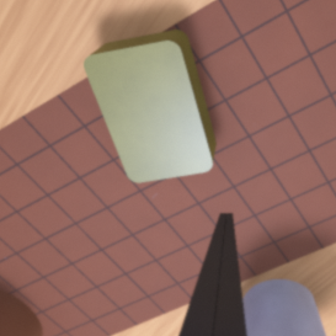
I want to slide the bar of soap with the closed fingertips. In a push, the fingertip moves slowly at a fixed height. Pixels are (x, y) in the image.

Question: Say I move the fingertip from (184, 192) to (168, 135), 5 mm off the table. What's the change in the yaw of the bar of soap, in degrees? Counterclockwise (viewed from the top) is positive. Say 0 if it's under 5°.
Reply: 0
